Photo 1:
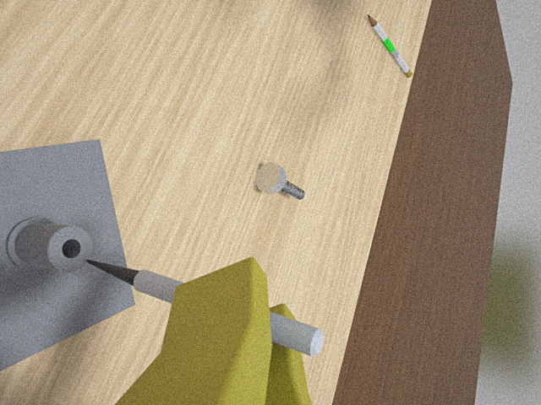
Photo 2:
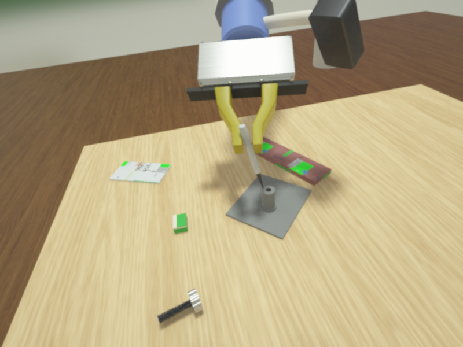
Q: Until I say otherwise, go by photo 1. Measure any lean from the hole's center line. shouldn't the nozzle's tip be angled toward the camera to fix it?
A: no

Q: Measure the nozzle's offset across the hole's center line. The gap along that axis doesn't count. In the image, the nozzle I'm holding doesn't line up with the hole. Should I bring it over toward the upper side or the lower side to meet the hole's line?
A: upper

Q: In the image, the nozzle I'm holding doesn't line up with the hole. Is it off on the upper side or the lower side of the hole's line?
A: lower

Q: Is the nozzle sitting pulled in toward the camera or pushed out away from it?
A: Pushed out away from the camera, 5 mm.

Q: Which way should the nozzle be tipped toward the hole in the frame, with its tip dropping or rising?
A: dropping
